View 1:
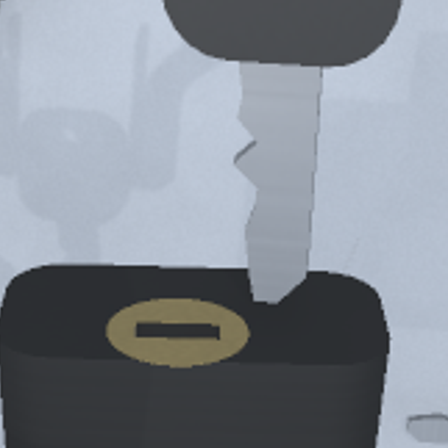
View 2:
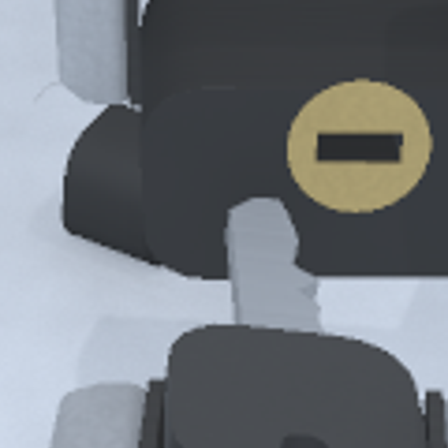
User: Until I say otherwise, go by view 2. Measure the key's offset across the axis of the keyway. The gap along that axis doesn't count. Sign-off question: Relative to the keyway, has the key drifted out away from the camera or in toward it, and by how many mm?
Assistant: Out away from the camera, 5 mm
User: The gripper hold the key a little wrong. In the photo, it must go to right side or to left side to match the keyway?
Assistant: Right side
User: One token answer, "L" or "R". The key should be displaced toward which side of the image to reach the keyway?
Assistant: R
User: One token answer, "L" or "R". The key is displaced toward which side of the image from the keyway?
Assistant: L
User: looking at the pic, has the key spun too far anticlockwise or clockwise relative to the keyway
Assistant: clockwise
